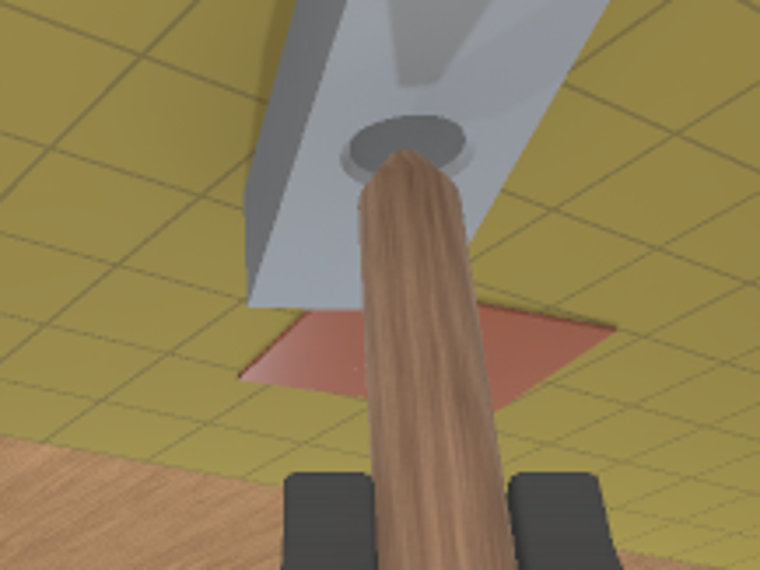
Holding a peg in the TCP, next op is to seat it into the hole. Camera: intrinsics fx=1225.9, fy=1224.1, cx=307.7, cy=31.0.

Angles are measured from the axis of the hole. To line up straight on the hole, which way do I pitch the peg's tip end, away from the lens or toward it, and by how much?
Toward the lens, 17.2°
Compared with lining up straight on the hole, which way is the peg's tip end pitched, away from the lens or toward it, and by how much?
Away from the lens, 17.2°
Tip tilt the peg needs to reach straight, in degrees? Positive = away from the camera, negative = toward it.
-17.2°
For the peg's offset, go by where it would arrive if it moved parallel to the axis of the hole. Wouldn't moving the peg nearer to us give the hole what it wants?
No
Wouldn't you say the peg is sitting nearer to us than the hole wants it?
Yes
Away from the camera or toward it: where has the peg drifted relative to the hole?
Toward it
